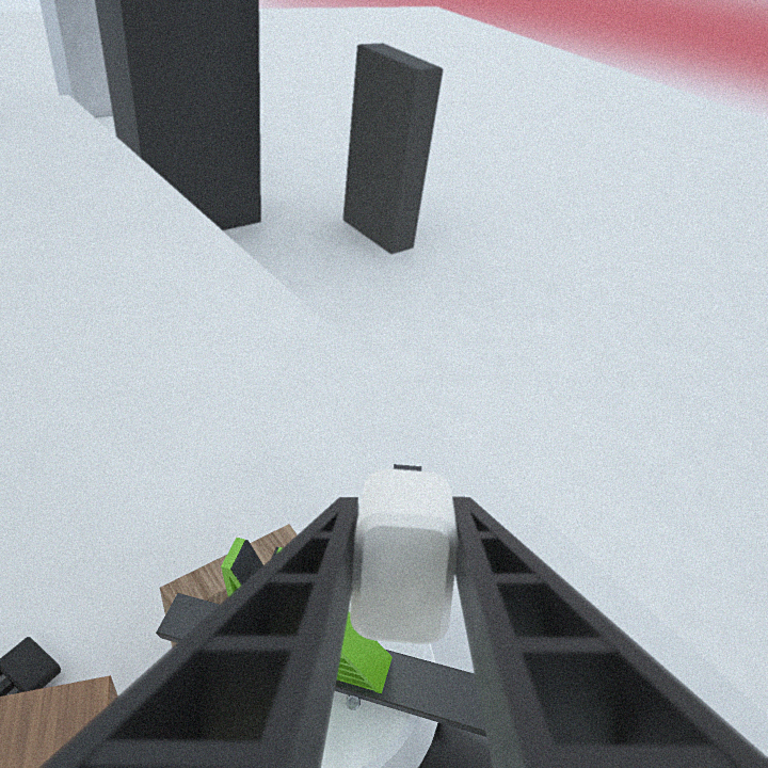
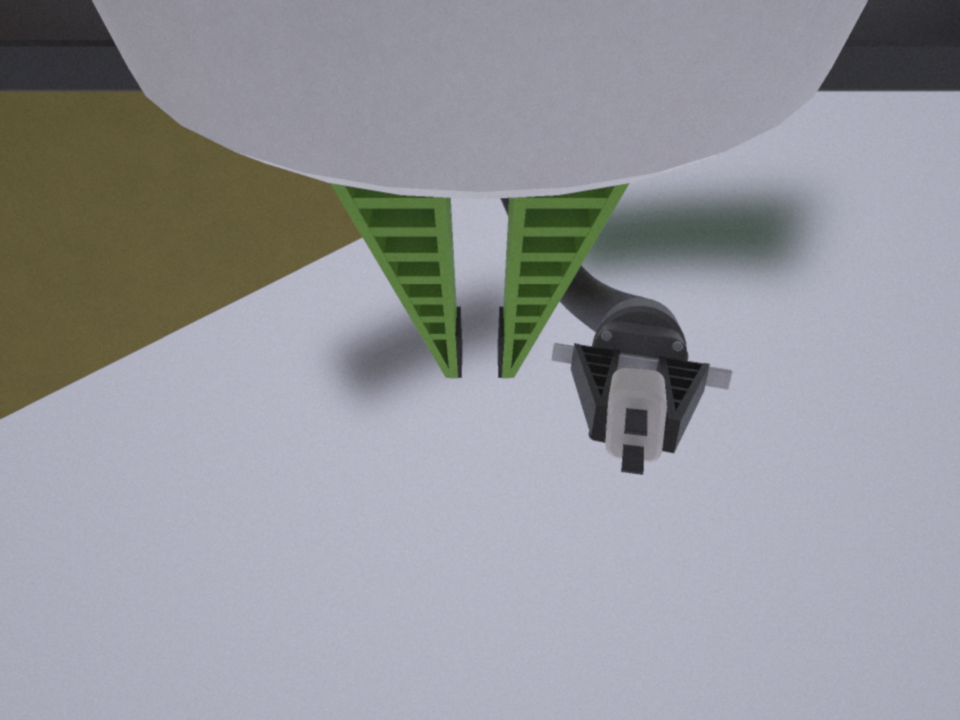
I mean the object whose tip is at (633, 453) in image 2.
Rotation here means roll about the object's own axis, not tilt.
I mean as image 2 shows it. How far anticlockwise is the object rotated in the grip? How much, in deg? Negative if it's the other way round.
5
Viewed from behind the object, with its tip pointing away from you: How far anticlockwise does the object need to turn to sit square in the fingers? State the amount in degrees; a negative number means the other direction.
5
